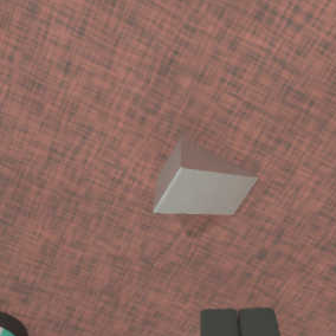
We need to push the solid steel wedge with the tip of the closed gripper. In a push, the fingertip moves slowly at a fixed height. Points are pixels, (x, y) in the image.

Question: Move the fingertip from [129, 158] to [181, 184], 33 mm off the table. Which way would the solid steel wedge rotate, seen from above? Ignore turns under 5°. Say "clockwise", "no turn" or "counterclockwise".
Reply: no turn
